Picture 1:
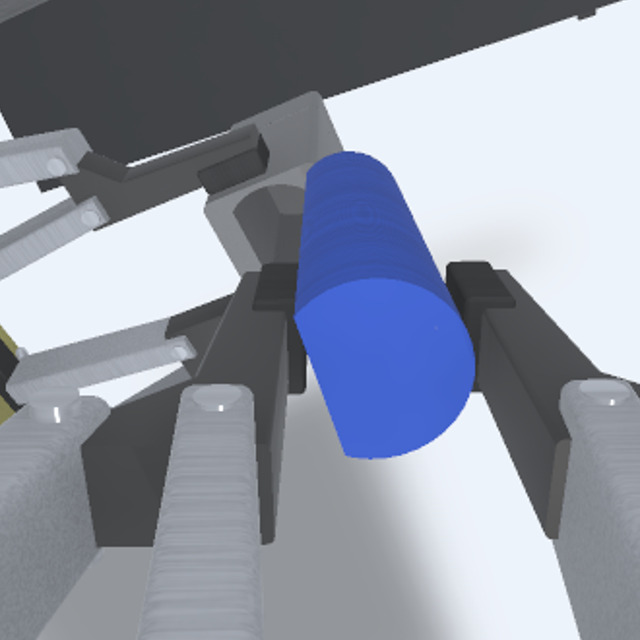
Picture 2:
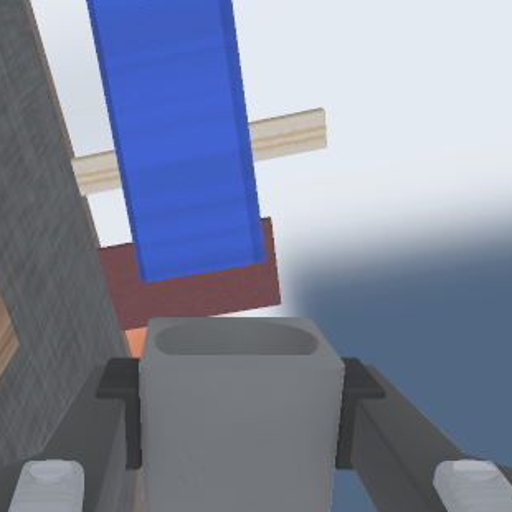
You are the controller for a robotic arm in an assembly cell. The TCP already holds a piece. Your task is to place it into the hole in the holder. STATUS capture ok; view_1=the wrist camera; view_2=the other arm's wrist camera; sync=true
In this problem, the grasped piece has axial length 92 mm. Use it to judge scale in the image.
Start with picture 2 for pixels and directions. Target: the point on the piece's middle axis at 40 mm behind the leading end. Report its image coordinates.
x=166, y=43
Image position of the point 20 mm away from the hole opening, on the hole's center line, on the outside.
x=239, y=219
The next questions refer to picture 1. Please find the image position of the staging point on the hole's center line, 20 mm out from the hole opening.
x=278, y=274
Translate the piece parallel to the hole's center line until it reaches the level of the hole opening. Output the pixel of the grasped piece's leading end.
x=347, y=190
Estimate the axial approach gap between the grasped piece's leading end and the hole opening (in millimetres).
9 mm
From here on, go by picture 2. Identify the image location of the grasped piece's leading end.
x=202, y=269
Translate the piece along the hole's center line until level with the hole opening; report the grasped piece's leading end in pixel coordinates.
x=202, y=311
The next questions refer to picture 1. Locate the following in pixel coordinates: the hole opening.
x=283, y=236
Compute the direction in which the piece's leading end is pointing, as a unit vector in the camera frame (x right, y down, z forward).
[-0.02, -0.39, 0.92]
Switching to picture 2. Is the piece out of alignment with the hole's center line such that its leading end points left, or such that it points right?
right
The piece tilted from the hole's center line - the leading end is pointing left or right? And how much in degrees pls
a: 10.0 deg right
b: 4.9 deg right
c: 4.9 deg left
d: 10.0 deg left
a
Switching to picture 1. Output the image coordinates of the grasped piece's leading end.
x=348, y=204
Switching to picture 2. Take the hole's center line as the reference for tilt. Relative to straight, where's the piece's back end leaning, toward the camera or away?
It's leaning away from the camera.
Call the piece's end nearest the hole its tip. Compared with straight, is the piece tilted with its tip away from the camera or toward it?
It's tilted with its tip toward the camera.
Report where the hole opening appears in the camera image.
x=235, y=339
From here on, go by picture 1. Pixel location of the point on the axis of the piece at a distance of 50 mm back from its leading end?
x=358, y=268
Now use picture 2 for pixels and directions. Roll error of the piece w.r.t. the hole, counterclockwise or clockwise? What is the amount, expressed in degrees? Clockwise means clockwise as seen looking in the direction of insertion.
clockwise, 5.2 deg
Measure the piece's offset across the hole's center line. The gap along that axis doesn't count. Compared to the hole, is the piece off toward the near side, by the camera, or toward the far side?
Toward the far side, 20 mm.
